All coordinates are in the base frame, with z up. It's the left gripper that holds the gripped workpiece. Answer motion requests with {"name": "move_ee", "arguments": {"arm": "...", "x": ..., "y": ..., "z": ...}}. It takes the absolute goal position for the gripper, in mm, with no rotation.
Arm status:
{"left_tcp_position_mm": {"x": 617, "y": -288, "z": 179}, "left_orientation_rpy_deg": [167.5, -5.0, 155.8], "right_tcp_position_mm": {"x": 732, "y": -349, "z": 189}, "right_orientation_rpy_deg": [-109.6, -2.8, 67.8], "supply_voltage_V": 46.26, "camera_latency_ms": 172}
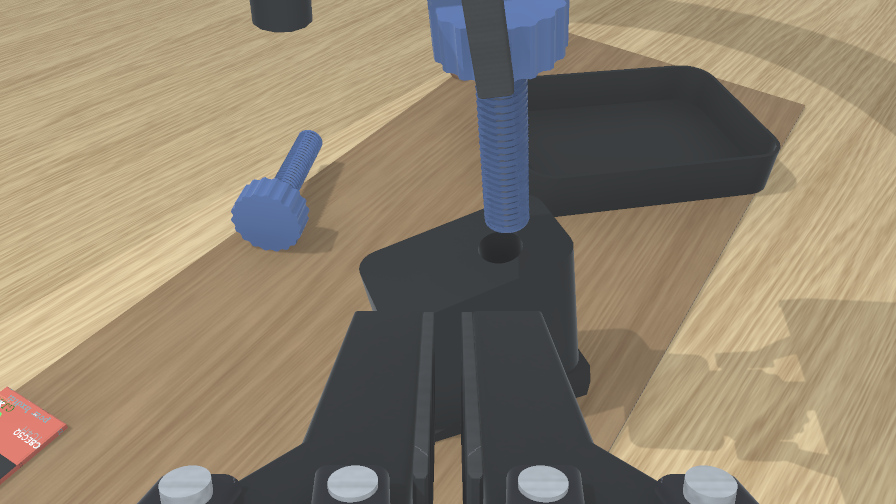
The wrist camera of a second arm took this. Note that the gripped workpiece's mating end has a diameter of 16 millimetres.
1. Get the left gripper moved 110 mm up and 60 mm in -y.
{"name": "move_ee", "arguments": {"arm": "left", "x": 617, "y": -348, "z": 289}}
